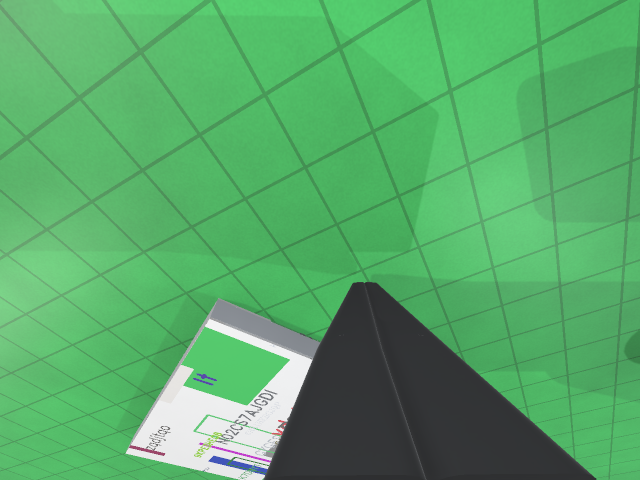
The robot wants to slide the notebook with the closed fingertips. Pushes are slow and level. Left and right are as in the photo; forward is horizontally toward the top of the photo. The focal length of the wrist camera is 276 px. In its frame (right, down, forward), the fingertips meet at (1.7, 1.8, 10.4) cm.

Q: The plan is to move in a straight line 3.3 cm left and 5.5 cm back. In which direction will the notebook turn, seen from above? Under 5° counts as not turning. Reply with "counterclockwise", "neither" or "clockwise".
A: neither

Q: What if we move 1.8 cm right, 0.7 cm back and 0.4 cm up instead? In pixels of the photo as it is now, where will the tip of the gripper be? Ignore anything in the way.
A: (412, 307)
